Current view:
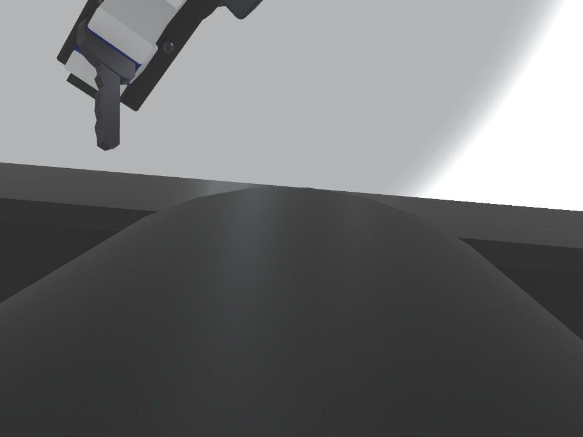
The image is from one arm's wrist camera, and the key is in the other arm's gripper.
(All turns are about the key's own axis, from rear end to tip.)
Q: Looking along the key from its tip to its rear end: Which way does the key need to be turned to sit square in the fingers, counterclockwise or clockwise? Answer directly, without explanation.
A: counterclockwise
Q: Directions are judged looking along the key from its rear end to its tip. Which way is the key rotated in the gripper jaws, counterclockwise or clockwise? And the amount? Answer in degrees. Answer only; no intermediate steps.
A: counterclockwise, 15.6 degrees
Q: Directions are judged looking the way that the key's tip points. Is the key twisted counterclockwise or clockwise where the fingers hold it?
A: counterclockwise
